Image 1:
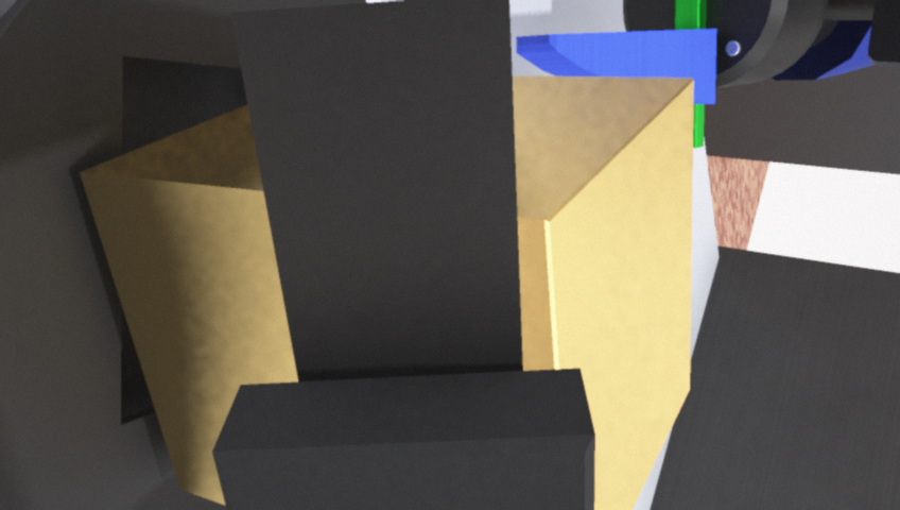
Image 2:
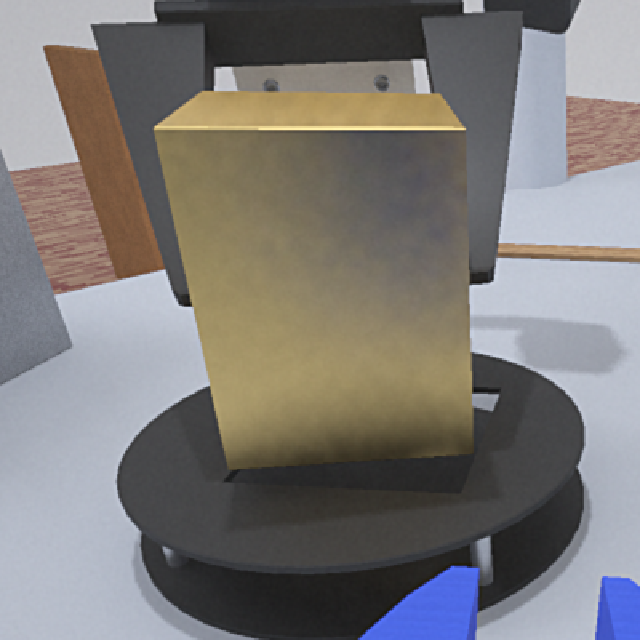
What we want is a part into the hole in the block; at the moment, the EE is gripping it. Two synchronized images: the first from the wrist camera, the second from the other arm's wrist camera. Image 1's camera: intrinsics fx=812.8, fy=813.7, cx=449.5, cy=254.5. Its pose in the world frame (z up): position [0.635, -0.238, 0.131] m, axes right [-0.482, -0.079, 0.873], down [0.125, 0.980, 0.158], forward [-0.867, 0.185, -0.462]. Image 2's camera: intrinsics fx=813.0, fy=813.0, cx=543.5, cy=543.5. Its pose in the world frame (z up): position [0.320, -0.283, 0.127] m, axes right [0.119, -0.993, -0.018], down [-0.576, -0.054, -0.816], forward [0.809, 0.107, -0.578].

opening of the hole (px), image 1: [251, 229]
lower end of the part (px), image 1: [255, 267]
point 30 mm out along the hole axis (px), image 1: [379, 254]
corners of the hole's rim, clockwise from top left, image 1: [122, 55], [352, 80], [337, 345], [120, 425]
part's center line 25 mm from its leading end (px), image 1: [362, 284]
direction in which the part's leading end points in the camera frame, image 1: [-0.87, -0.12, 0.48]
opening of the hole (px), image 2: [375, 430]
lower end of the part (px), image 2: [354, 411]
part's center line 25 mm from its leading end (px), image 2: [344, 323]
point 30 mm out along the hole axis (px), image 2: [358, 325]
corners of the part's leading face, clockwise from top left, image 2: [253, 373], [451, 364], [473, 455], [228, 470]
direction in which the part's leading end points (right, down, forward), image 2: [-0.03, 0.82, 0.57]
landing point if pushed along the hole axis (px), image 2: [356, 424]
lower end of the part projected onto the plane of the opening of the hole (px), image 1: [239, 263]
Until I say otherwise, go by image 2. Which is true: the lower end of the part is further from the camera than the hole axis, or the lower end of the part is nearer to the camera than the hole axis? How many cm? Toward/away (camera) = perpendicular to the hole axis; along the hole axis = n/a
0.5 cm further
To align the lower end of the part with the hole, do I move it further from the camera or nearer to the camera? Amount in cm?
0.5 cm nearer
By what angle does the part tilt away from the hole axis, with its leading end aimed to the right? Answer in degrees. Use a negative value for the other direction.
-2.7
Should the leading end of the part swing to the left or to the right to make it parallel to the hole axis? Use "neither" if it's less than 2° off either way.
right
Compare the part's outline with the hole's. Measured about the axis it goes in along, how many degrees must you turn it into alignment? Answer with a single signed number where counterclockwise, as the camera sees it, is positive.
-17.6 degrees
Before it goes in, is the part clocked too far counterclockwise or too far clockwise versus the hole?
counterclockwise
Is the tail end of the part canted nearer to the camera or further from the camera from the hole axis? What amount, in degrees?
0.0°
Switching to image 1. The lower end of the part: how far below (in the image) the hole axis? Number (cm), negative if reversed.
0.7
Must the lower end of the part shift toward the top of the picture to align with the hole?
yes
